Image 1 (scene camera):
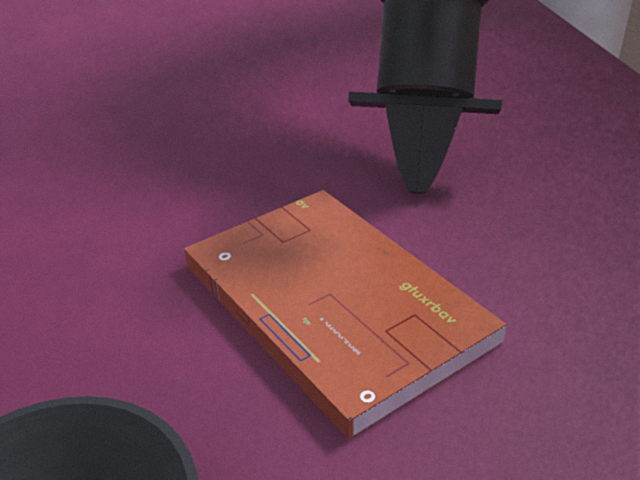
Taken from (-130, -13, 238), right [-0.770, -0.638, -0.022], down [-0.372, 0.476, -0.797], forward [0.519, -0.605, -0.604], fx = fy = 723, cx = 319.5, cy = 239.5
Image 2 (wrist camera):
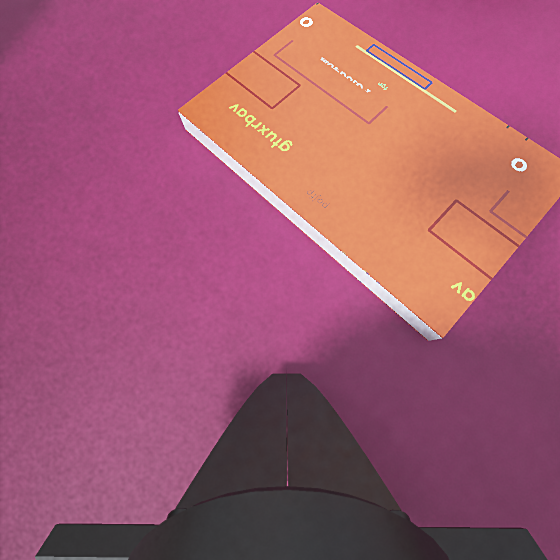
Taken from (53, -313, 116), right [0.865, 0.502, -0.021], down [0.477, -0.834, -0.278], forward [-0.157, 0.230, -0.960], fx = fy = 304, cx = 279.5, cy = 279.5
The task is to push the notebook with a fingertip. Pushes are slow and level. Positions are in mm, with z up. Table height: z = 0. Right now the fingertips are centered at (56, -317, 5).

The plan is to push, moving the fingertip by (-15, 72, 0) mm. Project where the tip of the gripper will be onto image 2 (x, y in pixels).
(341, 202)

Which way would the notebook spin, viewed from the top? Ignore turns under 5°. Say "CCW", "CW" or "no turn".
no turn

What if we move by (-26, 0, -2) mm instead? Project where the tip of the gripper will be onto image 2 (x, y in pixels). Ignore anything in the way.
(225, 344)

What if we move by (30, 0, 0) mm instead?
(365, 430)

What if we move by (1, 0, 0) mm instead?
(288, 383)
